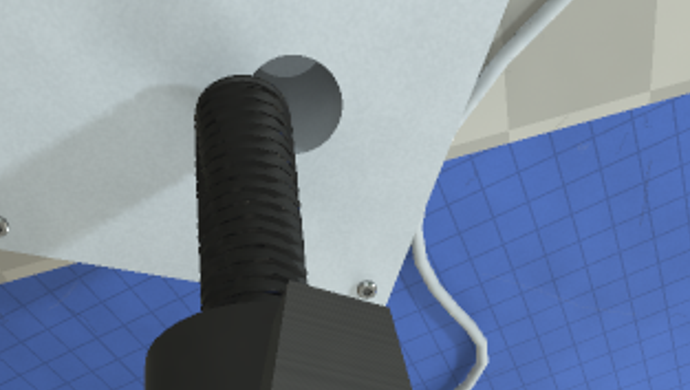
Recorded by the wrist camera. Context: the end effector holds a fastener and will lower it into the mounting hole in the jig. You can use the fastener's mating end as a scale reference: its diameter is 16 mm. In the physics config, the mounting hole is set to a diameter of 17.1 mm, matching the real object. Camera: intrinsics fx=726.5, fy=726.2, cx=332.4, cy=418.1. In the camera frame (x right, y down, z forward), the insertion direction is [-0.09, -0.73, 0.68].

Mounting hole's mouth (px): [293, 106]
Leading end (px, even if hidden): [242, 113]
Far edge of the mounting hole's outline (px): [294, 154]
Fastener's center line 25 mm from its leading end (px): [250, 231]
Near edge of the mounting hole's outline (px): [290, 54]
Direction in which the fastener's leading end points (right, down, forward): [-0.10, -0.90, 0.43]
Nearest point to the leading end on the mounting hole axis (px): [294, 119]
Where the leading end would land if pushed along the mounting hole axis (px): [242, 100]
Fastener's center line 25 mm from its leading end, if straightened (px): [243, 191]

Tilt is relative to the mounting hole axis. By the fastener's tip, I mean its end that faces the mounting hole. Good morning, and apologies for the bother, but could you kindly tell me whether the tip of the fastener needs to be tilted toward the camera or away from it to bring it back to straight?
Away

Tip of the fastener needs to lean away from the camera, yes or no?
Yes

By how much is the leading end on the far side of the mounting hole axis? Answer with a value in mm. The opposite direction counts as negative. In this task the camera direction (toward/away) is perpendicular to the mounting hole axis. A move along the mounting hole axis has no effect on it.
-1.4

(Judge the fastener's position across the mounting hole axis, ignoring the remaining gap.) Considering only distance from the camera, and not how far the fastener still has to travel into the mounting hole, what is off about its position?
It is too close to the camera
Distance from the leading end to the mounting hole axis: 8.6 mm
